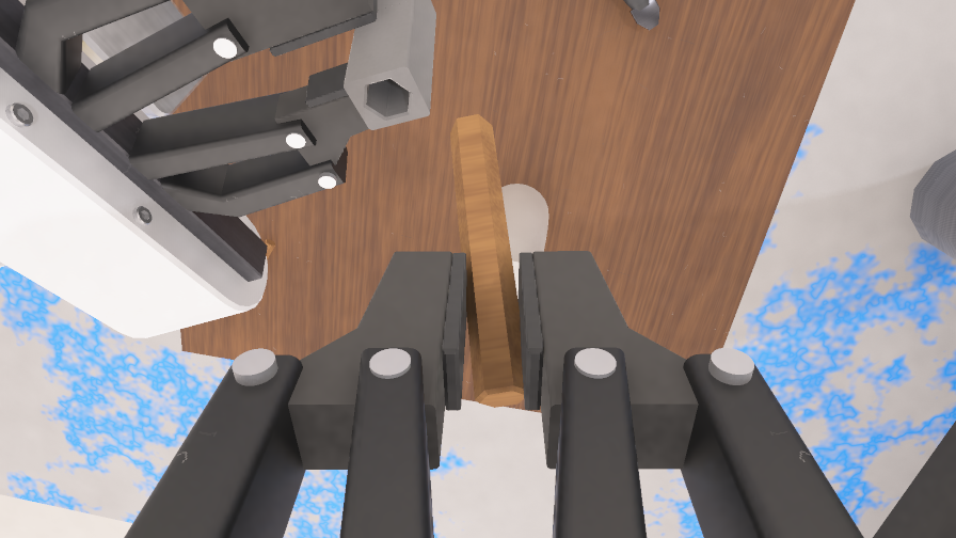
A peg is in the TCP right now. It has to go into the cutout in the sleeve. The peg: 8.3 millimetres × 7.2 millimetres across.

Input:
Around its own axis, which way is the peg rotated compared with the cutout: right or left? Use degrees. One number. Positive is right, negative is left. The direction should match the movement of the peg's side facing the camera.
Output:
7

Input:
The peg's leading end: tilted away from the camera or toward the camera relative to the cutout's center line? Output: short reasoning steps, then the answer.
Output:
If it were straight, the peg would be seen about 41° from end-on
It's seen about 45° from end-on
Its tail end leans 45 - 41 = 4° away from the camera, so its leading end points toward the camera
=> Toward

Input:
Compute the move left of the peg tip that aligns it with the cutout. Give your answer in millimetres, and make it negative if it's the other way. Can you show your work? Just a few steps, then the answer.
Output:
Leading end at (470, 127), cutout at (387, 100)
Gap along the axis ≈ 8.2 mm
Pushed straight in, it lands at (470, 100)
Its miss has a component of 83.1 px right
Scale that way ≈ 5.05 px/mm
Offset = 83.1 / 5.05 = 16.5 mm
=> 16.5

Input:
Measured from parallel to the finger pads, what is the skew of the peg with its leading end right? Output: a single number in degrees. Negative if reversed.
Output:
-6

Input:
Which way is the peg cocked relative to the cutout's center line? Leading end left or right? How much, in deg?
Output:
6° left

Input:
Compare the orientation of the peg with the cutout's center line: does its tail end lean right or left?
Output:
Right

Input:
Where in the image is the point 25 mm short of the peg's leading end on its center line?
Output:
(483, 234)

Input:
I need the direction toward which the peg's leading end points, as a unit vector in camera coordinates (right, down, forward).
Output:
[-0.10, -0.85, 0.52]

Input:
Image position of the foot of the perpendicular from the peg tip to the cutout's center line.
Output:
(384, 127)
